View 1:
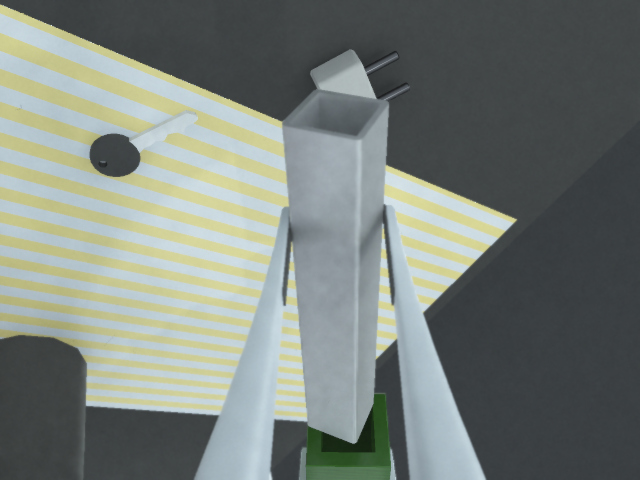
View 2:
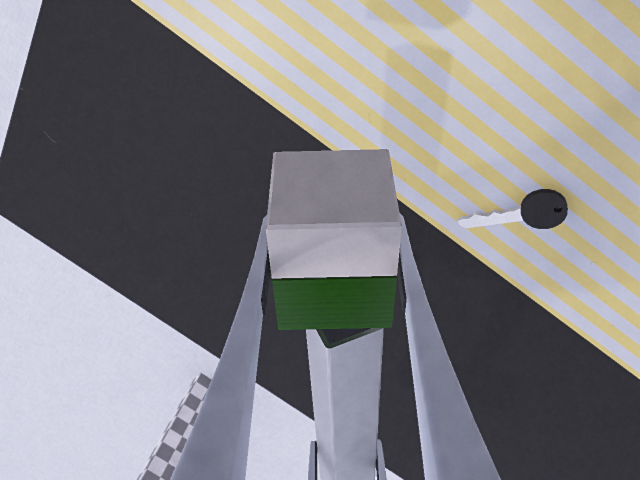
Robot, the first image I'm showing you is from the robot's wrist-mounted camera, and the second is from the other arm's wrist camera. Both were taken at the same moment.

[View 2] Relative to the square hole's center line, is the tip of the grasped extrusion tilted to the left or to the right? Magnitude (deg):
left, 1°

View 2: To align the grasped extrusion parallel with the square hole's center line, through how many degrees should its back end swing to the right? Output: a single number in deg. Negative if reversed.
-1

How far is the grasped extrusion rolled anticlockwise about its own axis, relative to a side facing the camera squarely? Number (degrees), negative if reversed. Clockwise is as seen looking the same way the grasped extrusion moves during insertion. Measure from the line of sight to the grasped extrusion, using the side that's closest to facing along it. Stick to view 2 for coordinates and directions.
-24

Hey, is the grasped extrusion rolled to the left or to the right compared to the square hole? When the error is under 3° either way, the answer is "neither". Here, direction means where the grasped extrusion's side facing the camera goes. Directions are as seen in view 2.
right

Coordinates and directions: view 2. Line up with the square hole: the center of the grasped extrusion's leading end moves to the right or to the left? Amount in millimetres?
left, 2.8 mm

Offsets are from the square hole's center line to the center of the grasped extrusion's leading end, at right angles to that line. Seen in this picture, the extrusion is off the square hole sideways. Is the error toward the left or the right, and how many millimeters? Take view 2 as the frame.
Toward the right, 2.8 mm

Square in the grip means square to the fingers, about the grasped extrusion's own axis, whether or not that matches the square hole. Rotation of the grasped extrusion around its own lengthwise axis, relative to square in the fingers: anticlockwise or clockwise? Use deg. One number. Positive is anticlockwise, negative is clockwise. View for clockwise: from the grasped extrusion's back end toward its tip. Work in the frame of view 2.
-23
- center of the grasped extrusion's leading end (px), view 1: (340, 412)
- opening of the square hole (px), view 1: (347, 427)
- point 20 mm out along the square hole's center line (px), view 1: (348, 398)
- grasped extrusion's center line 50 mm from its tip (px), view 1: (339, 327)
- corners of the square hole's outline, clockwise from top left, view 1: (321, 404), (372, 404), (375, 452), (320, 452)
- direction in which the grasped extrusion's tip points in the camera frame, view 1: [0.03, 0.76, 0.65]
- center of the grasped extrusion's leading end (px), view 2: (342, 315)
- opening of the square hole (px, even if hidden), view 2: (333, 287)
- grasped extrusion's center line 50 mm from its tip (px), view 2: (344, 399)
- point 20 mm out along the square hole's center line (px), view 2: (334, 328)
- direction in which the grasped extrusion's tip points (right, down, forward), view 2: [-0.04, -0.73, -0.68]
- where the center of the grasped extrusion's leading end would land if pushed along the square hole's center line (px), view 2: (342, 289)
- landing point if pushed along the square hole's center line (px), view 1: (340, 430)
